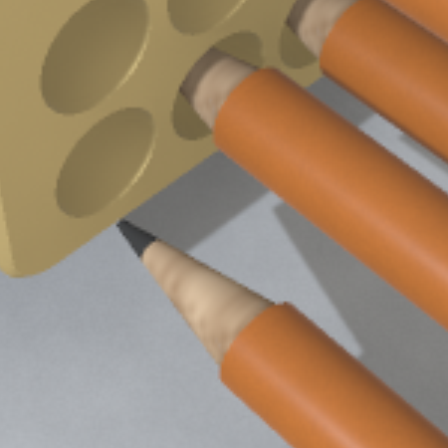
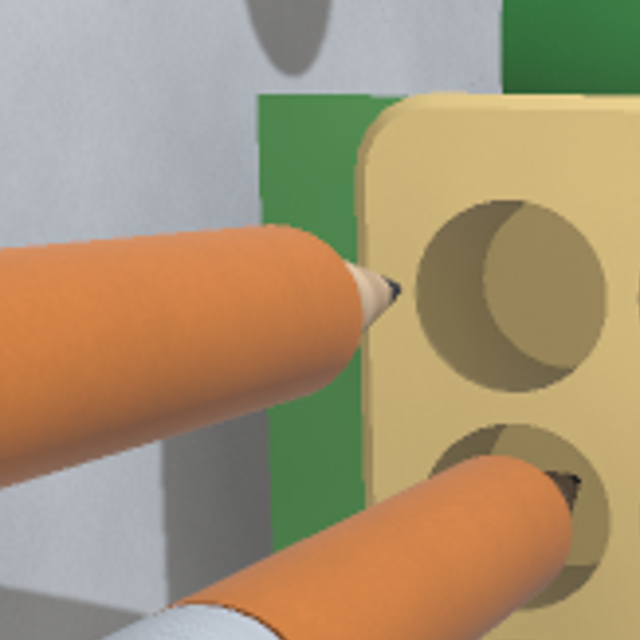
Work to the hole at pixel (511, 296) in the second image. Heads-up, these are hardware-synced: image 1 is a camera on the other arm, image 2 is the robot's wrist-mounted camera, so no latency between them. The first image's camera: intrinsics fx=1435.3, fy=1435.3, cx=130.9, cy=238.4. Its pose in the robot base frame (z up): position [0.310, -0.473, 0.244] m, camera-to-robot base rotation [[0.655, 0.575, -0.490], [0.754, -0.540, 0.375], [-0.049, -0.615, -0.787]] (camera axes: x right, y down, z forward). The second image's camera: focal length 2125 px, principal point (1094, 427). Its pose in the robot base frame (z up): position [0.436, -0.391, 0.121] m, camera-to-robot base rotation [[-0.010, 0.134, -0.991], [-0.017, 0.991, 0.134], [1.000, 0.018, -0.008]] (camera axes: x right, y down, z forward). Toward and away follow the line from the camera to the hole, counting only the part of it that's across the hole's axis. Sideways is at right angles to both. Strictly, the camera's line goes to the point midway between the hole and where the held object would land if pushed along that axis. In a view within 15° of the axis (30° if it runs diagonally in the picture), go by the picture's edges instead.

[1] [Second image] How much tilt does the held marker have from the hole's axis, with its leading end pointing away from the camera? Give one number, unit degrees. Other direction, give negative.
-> 0.0

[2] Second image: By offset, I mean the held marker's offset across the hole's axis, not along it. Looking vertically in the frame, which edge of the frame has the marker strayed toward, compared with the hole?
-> The top edge

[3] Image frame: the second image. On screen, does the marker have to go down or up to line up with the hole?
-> Down

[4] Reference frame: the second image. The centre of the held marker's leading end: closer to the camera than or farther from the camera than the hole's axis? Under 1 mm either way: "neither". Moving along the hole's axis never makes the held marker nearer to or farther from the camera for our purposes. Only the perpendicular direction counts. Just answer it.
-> farther

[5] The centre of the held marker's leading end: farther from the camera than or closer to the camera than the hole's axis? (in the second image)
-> farther

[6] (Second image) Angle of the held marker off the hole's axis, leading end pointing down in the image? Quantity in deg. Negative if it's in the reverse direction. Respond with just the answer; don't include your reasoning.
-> 0.2
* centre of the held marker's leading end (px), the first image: (120, 223)
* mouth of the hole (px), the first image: (107, 163)
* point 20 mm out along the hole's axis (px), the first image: (180, 225)
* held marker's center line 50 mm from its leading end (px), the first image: (308, 388)
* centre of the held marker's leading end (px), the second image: (394, 289)
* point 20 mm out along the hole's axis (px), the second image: (462, 309)
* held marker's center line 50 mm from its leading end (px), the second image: (226, 322)
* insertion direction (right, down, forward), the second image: [0.01, -0.13, 0.99]
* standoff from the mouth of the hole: 3.7 mm
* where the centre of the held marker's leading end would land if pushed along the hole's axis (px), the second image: (404, 287)
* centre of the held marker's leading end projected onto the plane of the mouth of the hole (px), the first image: (107, 212)

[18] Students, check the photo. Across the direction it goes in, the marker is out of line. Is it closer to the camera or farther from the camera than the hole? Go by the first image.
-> Farther

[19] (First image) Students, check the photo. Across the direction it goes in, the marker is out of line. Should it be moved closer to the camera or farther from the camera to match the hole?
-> Closer
